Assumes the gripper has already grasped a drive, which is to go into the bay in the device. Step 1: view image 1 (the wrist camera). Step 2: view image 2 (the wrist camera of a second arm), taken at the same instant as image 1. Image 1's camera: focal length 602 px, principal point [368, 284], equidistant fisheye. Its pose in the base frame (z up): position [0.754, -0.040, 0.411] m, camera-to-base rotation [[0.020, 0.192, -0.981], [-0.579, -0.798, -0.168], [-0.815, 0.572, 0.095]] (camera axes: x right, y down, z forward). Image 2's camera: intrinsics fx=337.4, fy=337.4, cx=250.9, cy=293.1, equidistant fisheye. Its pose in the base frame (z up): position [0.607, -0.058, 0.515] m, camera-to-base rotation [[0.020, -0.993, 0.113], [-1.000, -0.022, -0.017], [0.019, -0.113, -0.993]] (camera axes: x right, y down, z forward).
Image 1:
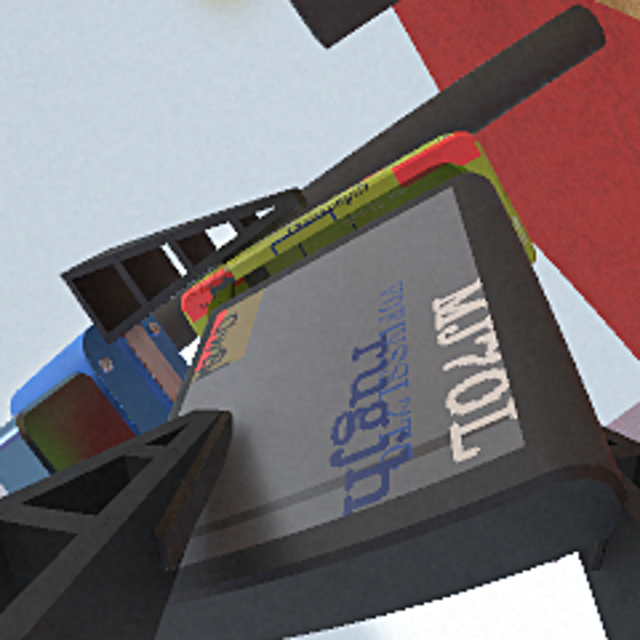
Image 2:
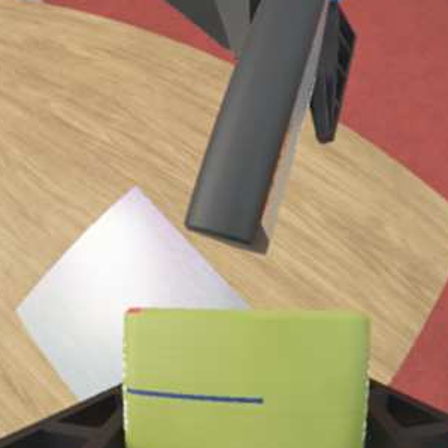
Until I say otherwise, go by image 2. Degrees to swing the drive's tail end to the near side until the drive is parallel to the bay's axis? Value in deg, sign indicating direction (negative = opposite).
-10
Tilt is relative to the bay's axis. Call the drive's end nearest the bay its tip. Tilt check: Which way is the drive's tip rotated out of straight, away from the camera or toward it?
The tip is rotated 10° away from the camera.
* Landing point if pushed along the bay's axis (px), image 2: [235, 311]
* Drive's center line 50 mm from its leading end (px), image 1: [330, 440]
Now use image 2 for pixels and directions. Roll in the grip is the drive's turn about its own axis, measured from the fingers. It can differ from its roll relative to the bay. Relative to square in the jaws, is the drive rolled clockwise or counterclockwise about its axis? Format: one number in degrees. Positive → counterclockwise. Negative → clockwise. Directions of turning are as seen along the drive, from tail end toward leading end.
31
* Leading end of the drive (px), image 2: [237, 246]
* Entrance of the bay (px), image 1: [343, 264]
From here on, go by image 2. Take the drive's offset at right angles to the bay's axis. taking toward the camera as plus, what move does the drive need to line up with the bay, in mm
+3.1 mm
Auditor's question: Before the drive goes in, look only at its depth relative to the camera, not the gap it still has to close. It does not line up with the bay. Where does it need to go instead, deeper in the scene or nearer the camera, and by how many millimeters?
Nearer the camera, 3.1 mm
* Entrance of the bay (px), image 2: [239, 311]
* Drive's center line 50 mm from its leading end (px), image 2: [283, 87]
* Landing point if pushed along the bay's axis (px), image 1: [351, 254]
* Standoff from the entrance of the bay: 17.9 mm
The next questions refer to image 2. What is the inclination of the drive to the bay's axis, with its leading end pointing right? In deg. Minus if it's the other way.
-14
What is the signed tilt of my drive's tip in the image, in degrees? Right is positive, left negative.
-14°
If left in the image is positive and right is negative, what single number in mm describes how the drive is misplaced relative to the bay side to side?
+0.9 mm
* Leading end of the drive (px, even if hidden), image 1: [346, 268]
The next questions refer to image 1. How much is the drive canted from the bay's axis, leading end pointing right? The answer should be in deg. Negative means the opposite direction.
0
